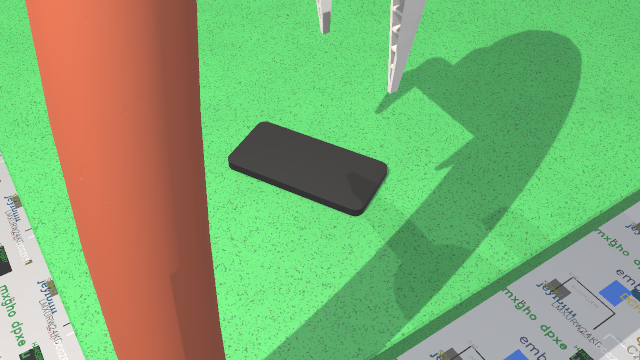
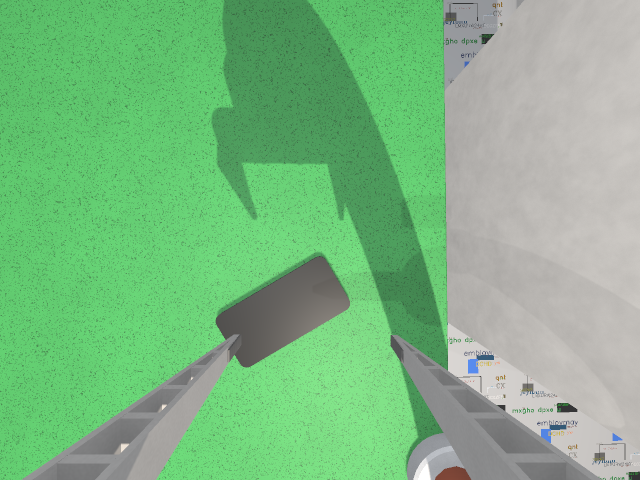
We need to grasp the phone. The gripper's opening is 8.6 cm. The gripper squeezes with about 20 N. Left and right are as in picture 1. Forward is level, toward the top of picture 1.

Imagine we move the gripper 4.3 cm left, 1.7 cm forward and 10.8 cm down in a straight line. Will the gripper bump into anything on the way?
No
